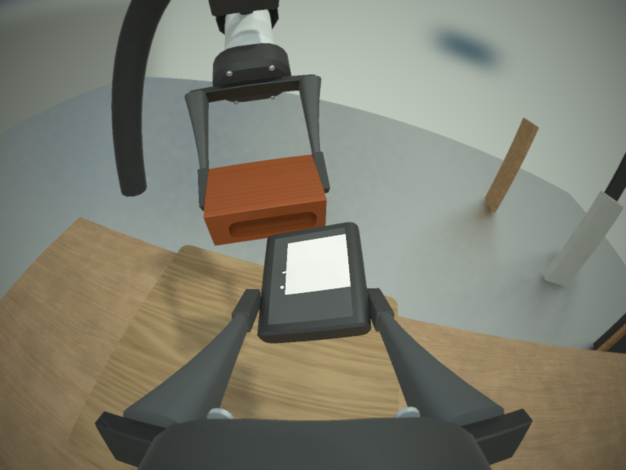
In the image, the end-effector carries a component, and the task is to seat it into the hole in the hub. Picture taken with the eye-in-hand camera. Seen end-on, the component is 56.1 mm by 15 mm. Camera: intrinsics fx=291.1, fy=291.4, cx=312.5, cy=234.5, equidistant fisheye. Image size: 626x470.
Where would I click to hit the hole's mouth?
[272, 225]
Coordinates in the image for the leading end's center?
[312, 234]
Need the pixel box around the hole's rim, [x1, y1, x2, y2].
[228, 211, 316, 238]
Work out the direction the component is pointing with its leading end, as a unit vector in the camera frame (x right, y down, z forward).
[-0.01, -0.76, 0.65]
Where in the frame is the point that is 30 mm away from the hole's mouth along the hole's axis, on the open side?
[278, 263]
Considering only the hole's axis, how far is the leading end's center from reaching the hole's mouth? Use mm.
16.0 mm
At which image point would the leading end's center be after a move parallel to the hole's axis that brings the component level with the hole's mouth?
[307, 216]
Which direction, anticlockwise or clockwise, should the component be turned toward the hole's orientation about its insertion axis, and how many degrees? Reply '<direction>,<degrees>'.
clockwise,14.0
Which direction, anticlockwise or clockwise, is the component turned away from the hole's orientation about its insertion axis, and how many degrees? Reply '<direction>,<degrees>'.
anticlockwise,14.0
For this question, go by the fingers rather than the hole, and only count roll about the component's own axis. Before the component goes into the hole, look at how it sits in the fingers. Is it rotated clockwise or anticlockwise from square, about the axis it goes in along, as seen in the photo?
It's rotated anticlockwise from square.
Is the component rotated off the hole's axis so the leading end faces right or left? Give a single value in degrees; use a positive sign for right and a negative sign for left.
10.5
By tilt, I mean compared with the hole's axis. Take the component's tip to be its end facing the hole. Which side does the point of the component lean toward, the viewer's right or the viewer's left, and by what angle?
The viewer's right, 10.5°
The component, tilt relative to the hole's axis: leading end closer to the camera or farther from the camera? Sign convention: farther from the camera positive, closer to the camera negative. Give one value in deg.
0.9
